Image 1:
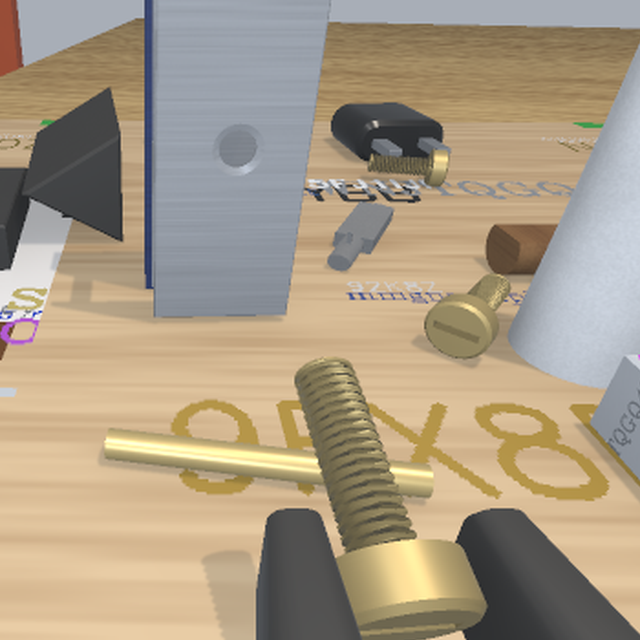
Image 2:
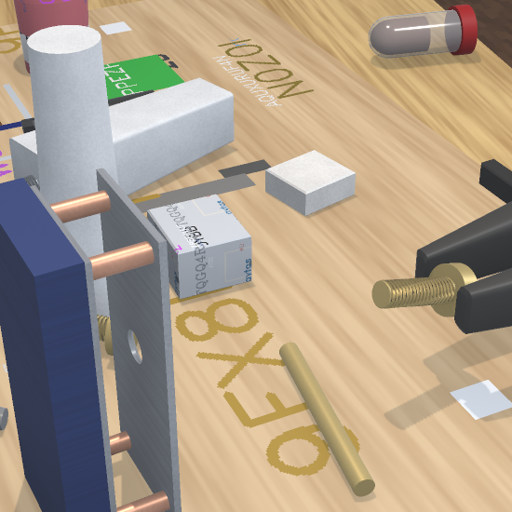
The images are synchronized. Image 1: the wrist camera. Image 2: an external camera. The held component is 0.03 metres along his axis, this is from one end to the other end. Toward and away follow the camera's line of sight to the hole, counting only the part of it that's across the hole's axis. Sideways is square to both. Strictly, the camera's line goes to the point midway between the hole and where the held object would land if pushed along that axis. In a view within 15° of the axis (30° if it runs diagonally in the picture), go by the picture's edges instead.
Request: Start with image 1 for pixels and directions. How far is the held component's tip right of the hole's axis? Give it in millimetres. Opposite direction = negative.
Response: -4.3
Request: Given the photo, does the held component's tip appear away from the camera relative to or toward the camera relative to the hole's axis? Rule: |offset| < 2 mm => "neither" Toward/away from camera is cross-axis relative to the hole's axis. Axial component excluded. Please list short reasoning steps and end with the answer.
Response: Image 1: tip at (322, 372), hole at (238, 150)
Image 2: tip at (380, 294), hole at (142, 344)
Let g be the gap along the axis, d the offset away from image 1's camera, and s the offset to the right in image 1
s ≈ -4.3 mm
In image 1 it looks 30.8 mm out along the axis: 0.33 g + 0.94 d + 0.04 s = 30.8
In image 2 it looks 65.4 mm out along the axis: 0.96 g - 0.26 d - 0.1 s = 65.4
Solving: g = 69.9 mm, d = 8.4 mm
So: away
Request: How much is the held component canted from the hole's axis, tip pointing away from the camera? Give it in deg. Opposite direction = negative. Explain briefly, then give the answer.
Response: If it were straight, the held component would be seen about 42° from end-on
It's seen about 59° from end-on
Its rear end leans 59 - 42 = 17° away from the camera, so its tip points toward the camera
So: -17
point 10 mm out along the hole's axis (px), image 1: (246, 163)
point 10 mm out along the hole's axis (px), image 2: (179, 332)
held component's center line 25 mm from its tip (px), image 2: (447, 290)
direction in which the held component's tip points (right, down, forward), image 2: [-0.85, 0.02, -0.53]
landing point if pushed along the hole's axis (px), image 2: (144, 372)
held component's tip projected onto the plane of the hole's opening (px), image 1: (237, 189)
